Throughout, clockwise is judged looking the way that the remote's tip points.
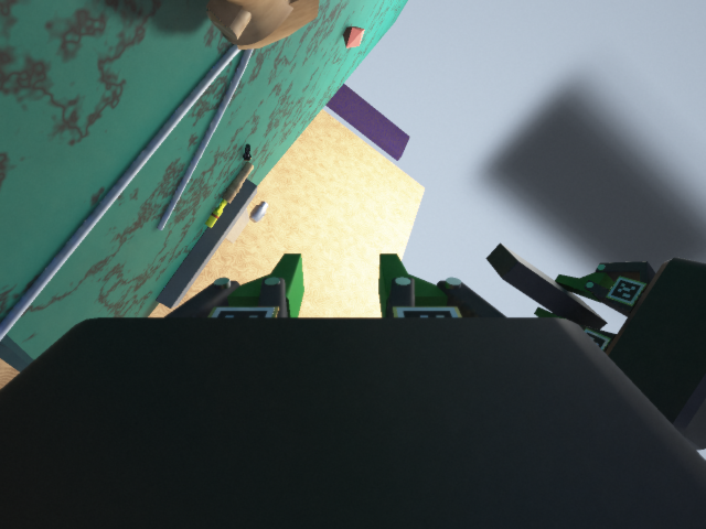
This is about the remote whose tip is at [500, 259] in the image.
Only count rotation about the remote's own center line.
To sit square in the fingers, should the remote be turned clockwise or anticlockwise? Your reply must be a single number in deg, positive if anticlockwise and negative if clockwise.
-20.3
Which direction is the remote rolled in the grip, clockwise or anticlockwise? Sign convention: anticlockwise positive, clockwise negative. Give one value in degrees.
20.3
